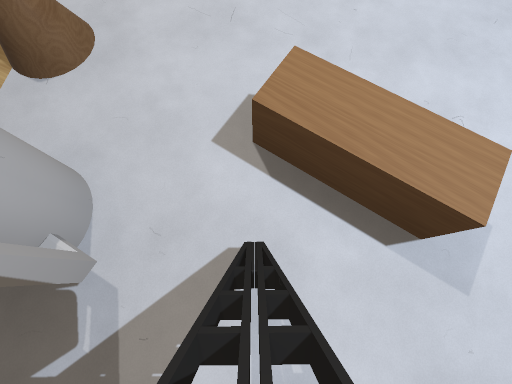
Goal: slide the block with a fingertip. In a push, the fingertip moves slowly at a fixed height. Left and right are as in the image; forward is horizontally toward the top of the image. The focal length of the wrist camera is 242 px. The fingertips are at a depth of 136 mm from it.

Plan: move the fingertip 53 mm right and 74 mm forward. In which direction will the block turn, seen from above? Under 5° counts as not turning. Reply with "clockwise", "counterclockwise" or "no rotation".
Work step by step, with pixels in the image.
The push goes from (254, 248) to (334, 134).
In the image, it goes mostly up.
The center of mass is at (359, 145). Projected to the push's height, it's at (354, 151).
The push's line passes left of the center of mass.
Pushing up, left of the center of mass, turns it clockwise.
Answer: clockwise
